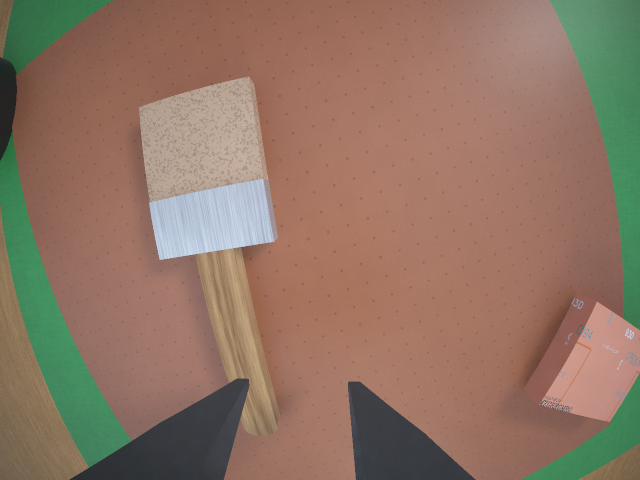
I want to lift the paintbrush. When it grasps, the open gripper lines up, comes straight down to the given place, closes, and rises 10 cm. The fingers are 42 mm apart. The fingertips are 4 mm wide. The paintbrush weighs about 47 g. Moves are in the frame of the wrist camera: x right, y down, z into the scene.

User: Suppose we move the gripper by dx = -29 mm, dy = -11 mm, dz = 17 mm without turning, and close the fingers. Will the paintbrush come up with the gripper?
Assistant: Yes

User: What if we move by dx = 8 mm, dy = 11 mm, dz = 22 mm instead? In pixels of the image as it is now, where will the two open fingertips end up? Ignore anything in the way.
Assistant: (275, 385) and (360, 386)

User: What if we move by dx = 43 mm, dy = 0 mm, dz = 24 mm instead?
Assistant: (345, 363) and (427, 360)

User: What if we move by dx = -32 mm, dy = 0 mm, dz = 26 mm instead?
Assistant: (200, 356) and (280, 362)
